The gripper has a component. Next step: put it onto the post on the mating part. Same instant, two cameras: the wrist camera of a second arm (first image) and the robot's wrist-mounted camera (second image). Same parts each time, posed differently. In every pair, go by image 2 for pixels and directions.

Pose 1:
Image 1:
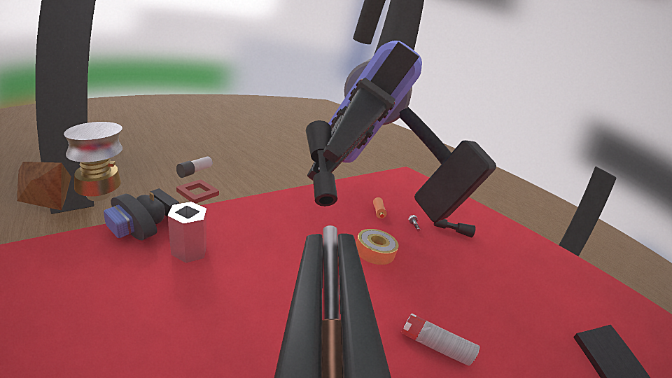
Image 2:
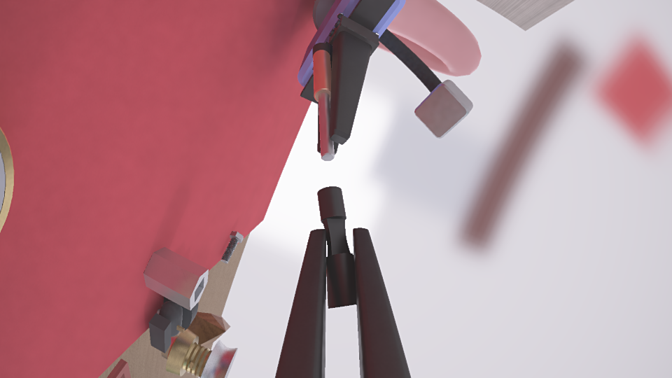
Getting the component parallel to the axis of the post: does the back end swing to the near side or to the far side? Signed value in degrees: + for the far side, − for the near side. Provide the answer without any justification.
-8
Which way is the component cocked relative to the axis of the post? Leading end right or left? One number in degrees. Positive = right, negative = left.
-5
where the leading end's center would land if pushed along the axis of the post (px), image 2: (327, 160)
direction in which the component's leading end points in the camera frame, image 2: [-0.14, -0.91, 0.40]

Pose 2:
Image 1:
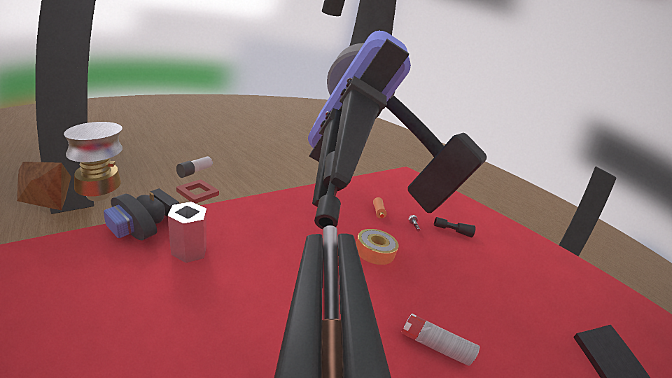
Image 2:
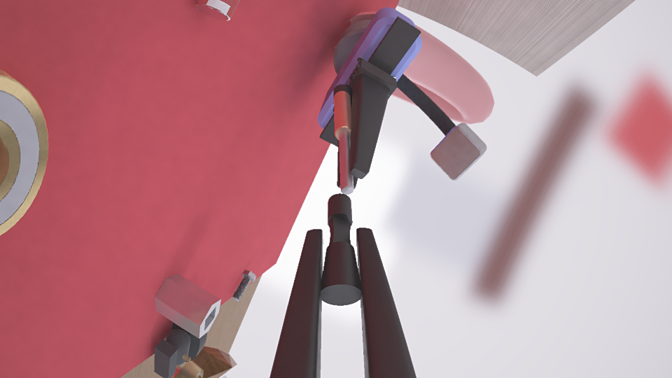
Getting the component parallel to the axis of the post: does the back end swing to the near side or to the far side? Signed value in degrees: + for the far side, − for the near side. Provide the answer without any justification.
10
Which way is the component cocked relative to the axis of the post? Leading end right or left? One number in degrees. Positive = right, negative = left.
0
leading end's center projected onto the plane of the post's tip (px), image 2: (339, 191)
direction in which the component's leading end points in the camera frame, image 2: [0.01, -0.62, 0.78]

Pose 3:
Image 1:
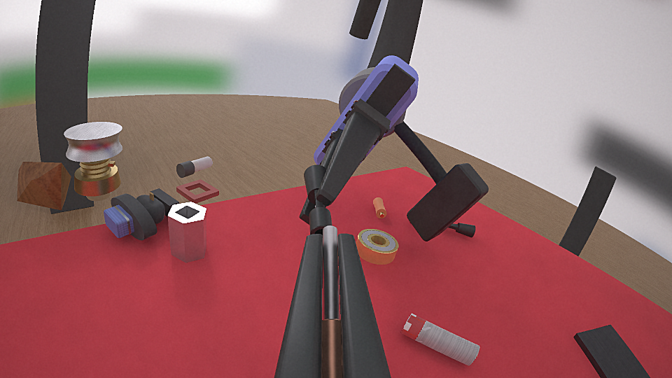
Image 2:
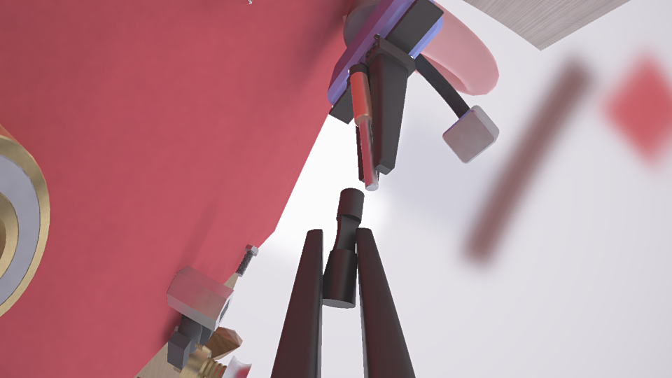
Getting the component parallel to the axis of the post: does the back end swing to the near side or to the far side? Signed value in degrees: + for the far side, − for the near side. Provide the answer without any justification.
2
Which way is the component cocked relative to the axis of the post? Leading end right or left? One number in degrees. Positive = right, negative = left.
10
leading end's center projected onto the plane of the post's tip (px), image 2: (352, 187)
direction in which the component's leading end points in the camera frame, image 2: [0.16, -0.82, 0.55]
